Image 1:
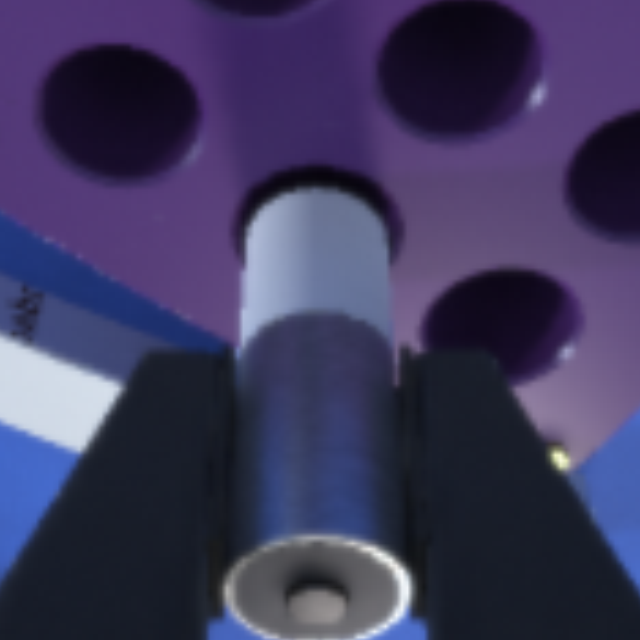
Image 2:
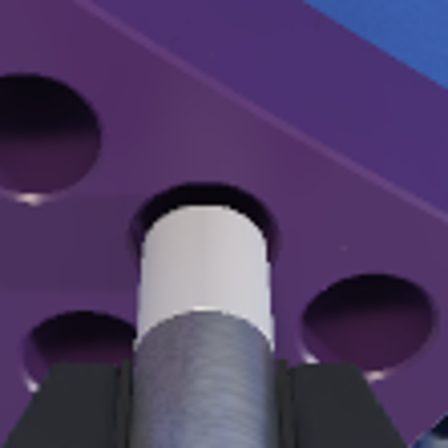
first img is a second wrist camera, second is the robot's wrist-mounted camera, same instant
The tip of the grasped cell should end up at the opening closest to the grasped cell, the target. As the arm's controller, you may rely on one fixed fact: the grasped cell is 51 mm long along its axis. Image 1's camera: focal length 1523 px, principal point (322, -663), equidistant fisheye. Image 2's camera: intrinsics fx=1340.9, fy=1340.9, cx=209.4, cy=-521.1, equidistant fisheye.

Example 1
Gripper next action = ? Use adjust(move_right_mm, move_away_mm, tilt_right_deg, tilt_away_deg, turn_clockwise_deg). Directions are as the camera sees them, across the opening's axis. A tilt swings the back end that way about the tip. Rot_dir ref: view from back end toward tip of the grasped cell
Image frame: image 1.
adjust(0.1, 0.2, 0, 0, 0)
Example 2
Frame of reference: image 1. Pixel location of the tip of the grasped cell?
(316, 241)
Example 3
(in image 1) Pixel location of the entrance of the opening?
(317, 233)
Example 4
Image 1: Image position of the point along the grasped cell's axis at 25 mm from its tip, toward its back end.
(316, 396)
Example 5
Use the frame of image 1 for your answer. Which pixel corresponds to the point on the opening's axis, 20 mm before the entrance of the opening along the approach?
(317, 351)
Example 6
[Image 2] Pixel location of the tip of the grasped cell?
(204, 251)
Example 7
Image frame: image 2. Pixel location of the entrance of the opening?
(203, 242)
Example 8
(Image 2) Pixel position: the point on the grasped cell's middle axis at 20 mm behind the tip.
(204, 356)
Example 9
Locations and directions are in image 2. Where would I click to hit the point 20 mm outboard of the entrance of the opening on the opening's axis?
(203, 345)
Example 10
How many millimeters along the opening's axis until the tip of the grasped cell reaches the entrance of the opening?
2 mm
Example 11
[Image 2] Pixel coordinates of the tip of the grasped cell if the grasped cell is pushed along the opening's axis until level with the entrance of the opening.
(204, 243)
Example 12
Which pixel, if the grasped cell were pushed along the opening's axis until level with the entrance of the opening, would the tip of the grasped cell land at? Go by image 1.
(316, 231)
